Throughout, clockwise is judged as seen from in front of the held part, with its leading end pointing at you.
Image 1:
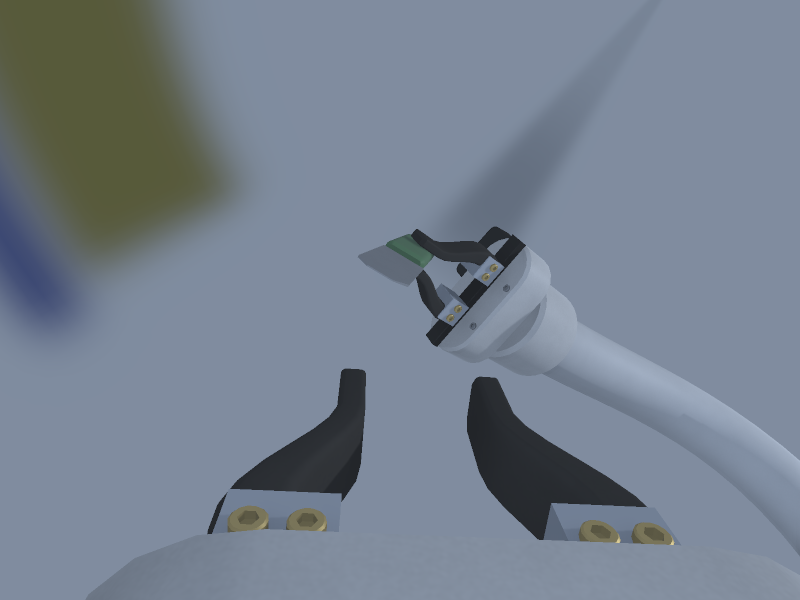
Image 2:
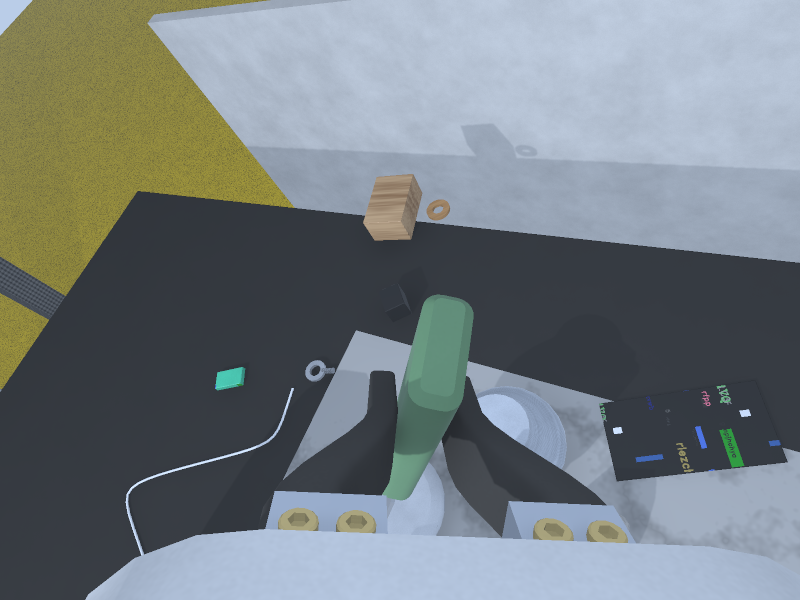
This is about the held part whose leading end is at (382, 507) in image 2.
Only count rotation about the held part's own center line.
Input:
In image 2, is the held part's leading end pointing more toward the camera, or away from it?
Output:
away

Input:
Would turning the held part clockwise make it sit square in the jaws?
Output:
yes

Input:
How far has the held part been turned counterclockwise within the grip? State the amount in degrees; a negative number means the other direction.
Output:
9

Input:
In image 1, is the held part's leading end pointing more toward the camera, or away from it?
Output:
toward
